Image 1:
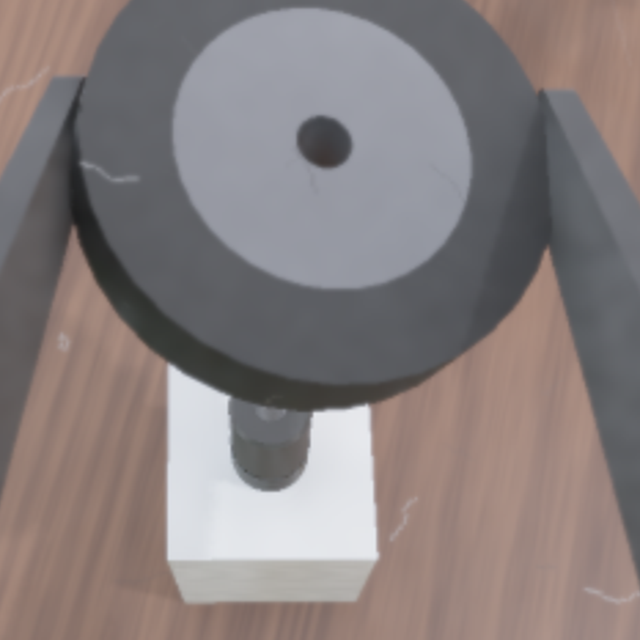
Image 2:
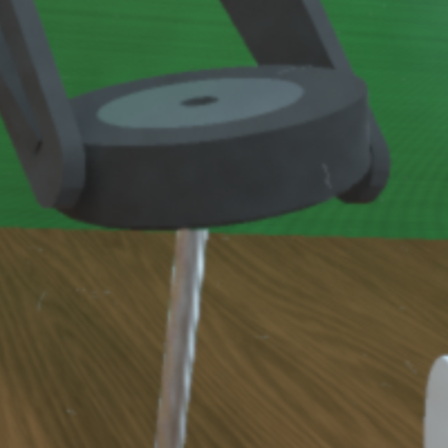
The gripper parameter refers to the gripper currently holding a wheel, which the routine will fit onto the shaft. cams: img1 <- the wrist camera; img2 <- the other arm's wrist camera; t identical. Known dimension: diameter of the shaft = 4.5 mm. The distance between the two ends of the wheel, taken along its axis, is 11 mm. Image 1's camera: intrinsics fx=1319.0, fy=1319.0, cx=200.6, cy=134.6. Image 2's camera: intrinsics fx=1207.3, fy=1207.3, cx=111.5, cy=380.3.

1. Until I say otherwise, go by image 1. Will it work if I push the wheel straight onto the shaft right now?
No. Swing the wheel's top 13° left, pivoting on its lower end. Shift the wheel 1.7 mm left and 5.5 mm closer to the camera. Then guide it straight on.
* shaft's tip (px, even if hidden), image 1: (274, 267)
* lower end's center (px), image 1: (294, 188)
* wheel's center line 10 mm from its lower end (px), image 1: (321, 146)
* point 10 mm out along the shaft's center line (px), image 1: (275, 230)
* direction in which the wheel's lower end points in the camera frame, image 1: [-0.18, 0.42, 0.89]
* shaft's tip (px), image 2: (192, 227)
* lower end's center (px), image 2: (206, 180)
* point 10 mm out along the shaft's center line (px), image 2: (199, 158)
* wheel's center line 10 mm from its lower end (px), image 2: (200, 108)
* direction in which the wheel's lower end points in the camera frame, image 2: [0.12, 0.90, 0.41]
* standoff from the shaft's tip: 8.0 mm
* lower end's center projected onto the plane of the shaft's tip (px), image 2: (200, 236)
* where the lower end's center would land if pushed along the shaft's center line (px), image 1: (292, 219)
